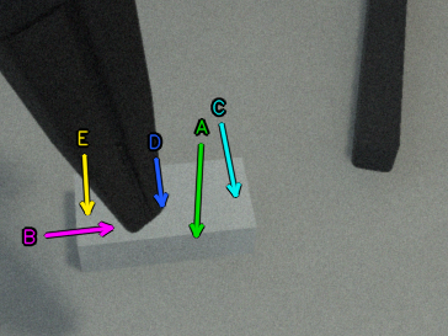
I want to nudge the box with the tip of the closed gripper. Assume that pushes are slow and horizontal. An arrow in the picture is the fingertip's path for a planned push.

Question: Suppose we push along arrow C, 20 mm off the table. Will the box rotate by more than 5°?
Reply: Yes.
